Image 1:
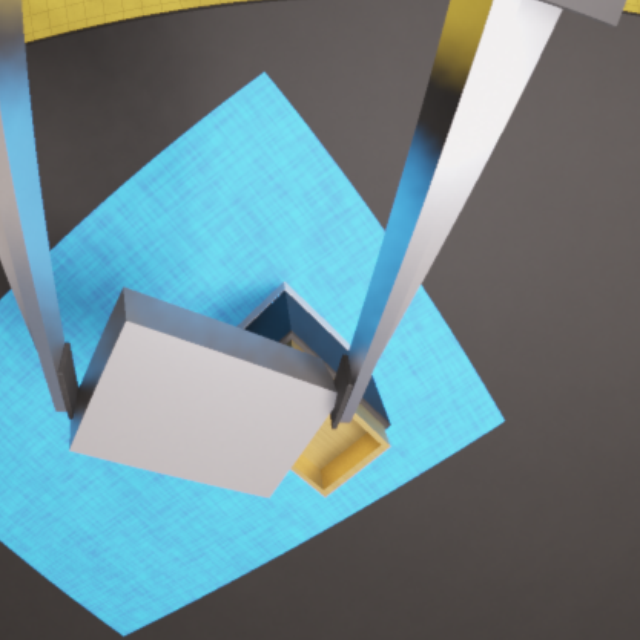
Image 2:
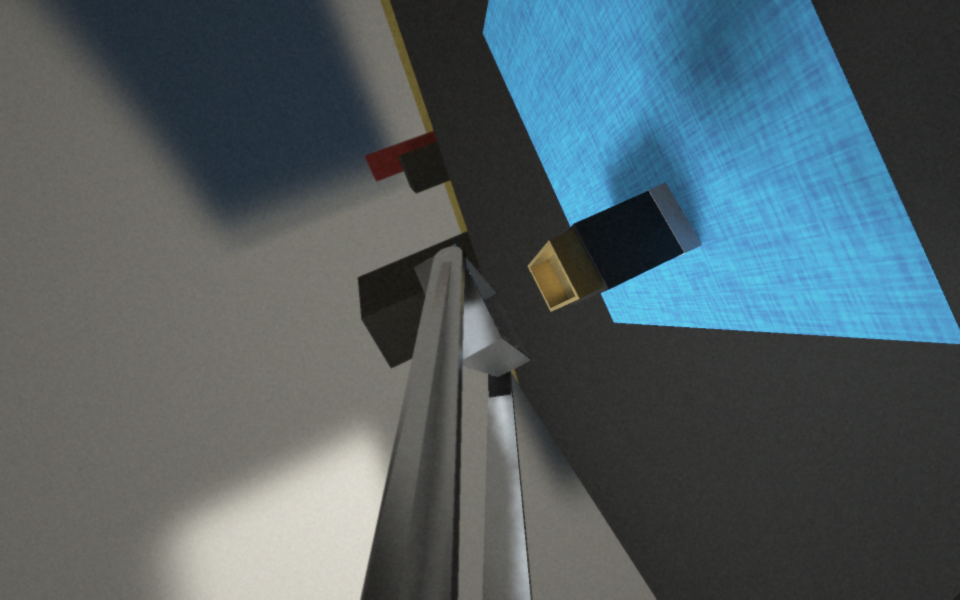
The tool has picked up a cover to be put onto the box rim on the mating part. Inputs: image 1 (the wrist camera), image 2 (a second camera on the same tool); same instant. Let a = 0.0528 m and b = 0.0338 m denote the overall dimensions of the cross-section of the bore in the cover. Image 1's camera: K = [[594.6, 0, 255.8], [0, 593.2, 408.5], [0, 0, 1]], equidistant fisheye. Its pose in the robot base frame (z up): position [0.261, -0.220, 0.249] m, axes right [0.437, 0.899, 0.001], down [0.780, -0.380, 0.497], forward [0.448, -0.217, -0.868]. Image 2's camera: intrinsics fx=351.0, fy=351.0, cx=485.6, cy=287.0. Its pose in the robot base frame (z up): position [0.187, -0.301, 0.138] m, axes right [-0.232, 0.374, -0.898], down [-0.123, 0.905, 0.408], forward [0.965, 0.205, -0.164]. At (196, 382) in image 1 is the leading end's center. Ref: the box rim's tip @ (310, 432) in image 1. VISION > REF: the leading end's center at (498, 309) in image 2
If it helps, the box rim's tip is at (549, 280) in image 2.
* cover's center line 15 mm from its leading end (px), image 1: (206, 418)
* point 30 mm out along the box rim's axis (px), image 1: (318, 483)
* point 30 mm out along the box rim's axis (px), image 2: (502, 302)
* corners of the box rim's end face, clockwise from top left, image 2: (549, 240), (579, 298), (550, 311), (527, 265)
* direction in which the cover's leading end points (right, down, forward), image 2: [0.87, -0.49, -0.09]
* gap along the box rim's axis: 43.1 mm
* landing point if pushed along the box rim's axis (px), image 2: (592, 265)
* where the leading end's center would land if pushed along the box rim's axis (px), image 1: (208, 321)
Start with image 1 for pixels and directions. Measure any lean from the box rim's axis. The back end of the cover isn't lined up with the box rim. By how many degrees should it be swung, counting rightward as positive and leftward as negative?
-13°
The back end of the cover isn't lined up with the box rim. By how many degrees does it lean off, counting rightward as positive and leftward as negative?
+13°
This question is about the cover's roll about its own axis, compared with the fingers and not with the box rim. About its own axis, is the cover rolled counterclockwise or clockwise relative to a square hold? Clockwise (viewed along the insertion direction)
clockwise
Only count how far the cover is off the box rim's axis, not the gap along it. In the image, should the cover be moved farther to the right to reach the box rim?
Yes
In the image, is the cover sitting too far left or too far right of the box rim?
Left
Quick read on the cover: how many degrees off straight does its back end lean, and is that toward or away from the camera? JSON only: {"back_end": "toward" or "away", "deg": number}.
{"back_end": "away", "deg": 9}
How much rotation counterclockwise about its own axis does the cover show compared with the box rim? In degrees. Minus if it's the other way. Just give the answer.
16
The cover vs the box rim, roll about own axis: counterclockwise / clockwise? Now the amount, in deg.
counterclockwise, 16°
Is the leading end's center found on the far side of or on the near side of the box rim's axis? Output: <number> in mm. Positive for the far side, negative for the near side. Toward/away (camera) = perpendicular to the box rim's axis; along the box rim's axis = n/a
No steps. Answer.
-42.9
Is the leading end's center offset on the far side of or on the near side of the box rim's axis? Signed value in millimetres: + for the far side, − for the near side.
-42.9
